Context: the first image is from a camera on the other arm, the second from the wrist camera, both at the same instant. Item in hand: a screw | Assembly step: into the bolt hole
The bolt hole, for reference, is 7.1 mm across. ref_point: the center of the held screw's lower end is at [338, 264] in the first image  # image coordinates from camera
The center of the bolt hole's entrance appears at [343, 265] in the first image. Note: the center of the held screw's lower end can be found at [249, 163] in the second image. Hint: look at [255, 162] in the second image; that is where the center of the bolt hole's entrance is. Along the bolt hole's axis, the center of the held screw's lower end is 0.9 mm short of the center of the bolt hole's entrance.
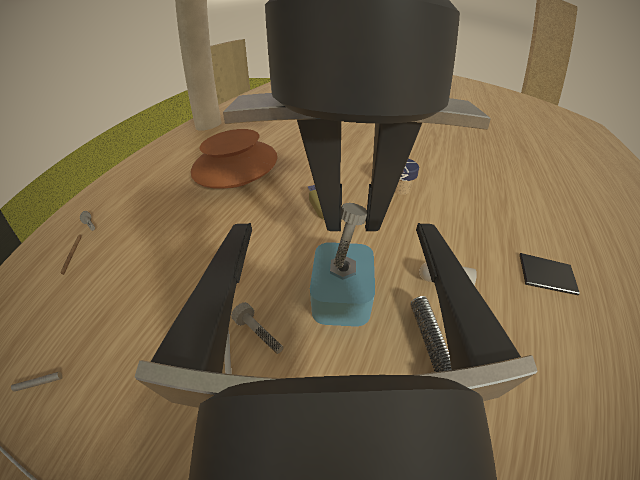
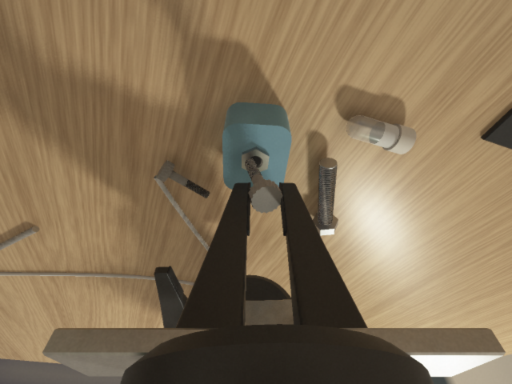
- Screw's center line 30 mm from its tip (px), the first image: [351, 221]
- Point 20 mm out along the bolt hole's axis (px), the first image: [344, 241]
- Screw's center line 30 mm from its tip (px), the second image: [262, 190]
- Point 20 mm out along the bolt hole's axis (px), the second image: [254, 185]
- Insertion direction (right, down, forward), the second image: [0.00, -0.69, 0.73]
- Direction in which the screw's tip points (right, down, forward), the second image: [-0.22, -0.52, 0.82]
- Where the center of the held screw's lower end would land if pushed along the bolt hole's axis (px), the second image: [249, 162]
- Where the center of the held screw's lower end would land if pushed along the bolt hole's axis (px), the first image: [338, 265]
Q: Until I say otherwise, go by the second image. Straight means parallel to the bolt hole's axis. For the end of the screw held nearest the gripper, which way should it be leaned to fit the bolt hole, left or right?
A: left
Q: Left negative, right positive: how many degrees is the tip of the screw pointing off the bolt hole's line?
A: -13°
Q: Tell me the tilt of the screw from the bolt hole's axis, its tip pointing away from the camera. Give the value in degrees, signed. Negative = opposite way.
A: +11
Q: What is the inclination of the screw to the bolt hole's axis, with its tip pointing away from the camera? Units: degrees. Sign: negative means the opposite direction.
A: +11
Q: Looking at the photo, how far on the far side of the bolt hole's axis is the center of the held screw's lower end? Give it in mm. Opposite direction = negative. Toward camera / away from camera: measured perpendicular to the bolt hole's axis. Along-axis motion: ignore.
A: 0.0
